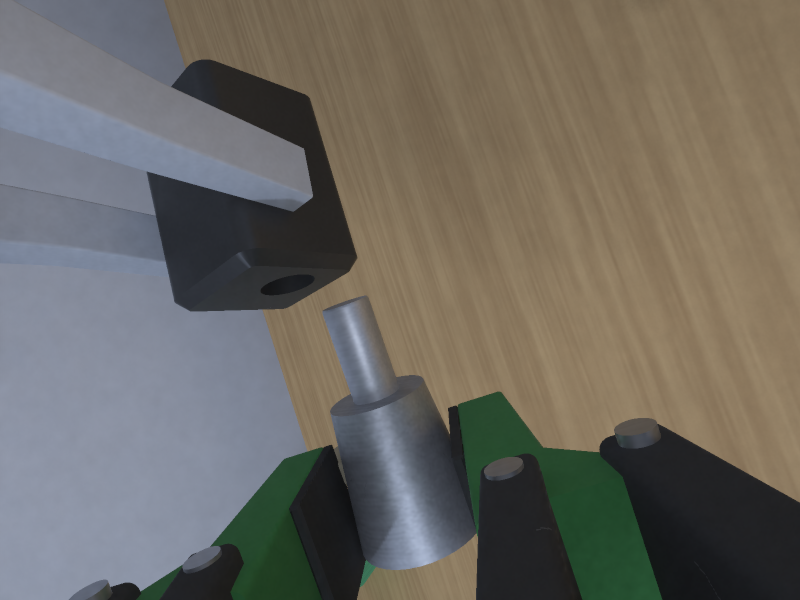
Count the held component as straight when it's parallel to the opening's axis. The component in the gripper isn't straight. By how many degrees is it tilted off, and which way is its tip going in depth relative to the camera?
18°, tip toward the camera

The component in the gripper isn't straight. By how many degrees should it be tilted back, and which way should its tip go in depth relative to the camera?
18°, tip away from the camera

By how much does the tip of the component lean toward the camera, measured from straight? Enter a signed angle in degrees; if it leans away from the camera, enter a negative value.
18°

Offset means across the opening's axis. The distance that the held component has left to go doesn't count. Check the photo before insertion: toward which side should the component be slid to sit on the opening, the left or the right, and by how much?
The left, 9.1 mm

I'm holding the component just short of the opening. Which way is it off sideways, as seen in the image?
Right.

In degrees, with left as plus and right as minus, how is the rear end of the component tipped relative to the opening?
-4°

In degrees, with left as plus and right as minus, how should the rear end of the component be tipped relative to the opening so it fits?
+4°

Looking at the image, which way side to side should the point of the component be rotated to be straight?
Right
